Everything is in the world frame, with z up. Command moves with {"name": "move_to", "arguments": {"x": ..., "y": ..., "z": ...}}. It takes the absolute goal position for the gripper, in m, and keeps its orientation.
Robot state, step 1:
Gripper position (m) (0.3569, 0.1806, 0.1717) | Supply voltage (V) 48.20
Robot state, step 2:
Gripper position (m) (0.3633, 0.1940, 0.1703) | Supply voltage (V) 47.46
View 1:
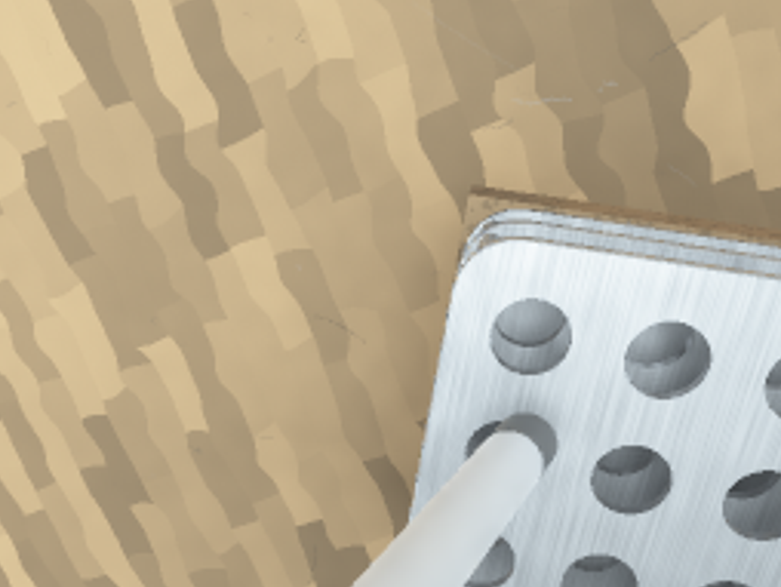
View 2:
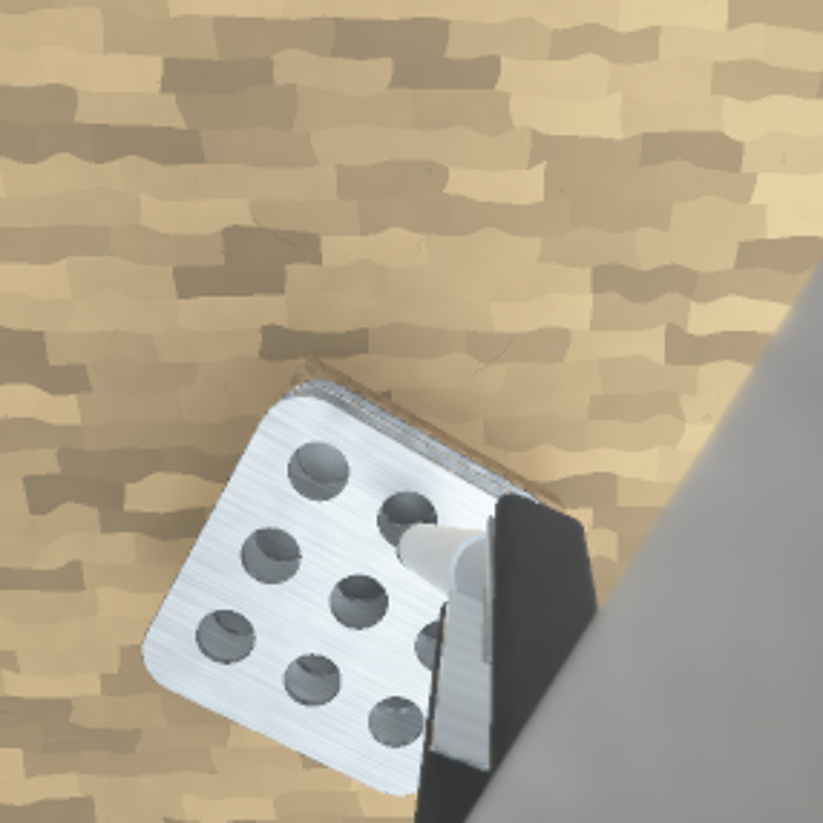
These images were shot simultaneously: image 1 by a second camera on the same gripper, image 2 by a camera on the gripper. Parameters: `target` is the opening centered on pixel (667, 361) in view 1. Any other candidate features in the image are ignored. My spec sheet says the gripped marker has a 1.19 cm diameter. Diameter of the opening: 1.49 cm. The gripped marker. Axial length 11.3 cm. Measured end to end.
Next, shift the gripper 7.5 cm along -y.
{"name": "move_to", "arguments": {"x": 0.3633, "y": 0.1190, "z": 0.1703}}
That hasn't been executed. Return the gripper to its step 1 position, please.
{"name": "move_to", "arguments": {"x": 0.3569, "y": 0.1806, "z": 0.1717}}
